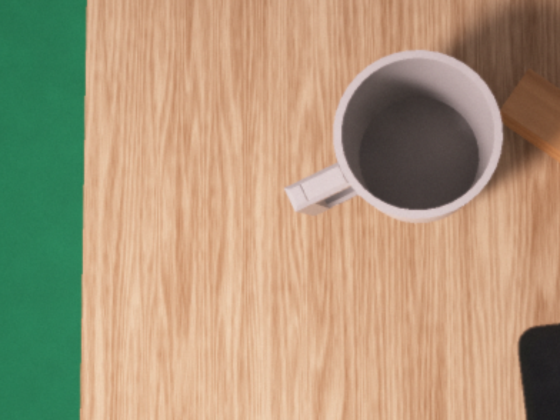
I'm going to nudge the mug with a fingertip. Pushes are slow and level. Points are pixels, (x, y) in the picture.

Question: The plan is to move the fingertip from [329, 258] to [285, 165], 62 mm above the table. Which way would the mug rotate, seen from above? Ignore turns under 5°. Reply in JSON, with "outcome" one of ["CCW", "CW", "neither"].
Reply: {"outcome": "CW"}
